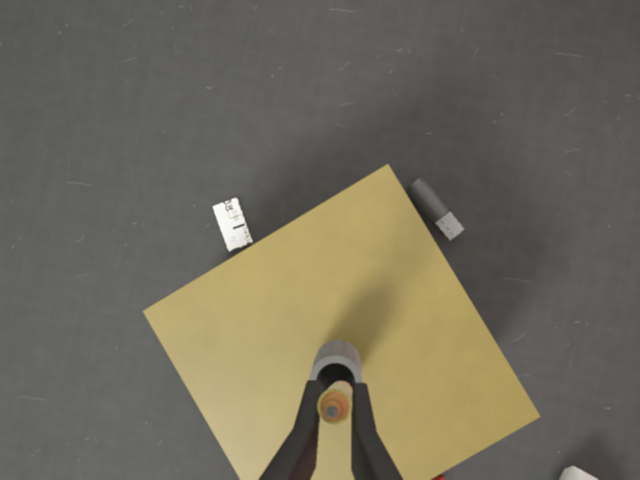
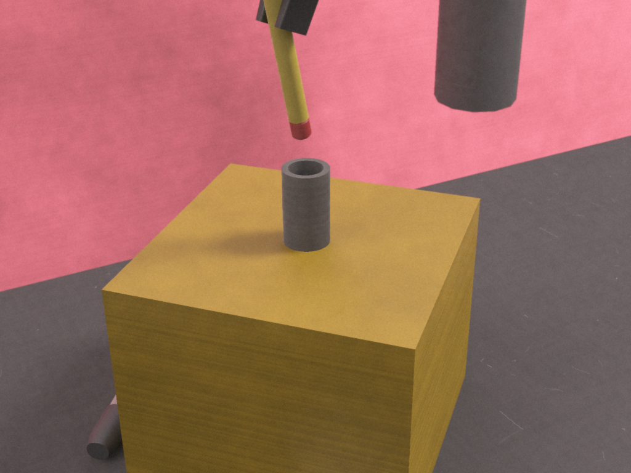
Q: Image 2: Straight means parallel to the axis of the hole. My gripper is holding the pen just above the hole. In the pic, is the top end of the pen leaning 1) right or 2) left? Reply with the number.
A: 2

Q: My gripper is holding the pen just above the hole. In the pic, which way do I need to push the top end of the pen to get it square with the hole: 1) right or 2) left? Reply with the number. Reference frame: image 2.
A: 1

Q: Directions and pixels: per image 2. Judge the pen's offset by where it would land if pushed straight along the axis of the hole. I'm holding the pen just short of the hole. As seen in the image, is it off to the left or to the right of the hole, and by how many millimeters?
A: To the left, 1.4 mm

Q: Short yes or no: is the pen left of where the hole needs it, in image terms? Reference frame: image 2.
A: Yes

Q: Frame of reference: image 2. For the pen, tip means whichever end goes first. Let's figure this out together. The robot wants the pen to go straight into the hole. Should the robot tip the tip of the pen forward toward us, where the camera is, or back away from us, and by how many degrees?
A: Forward toward us, 8.2 degrees.

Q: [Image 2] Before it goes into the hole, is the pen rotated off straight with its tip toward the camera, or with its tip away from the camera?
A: It's rotated with its tip away from the camera.

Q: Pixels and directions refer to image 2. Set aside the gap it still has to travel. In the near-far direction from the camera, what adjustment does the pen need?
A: Move it nearer the camera.

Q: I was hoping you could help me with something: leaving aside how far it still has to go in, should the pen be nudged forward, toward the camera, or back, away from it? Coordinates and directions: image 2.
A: forward
